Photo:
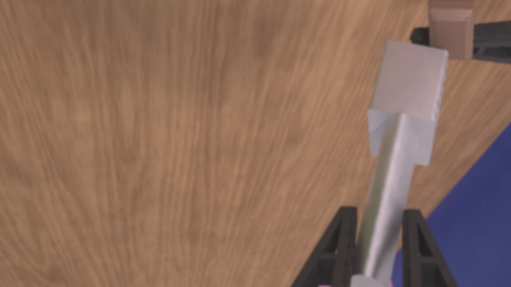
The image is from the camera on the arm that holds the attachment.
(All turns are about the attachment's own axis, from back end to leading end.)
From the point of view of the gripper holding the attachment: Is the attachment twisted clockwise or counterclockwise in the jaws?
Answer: Counterclockwise
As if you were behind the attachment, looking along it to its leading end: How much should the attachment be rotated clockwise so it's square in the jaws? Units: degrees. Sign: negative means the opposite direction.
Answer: +1.7
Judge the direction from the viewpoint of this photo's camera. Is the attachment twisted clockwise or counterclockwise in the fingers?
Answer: Counterclockwise
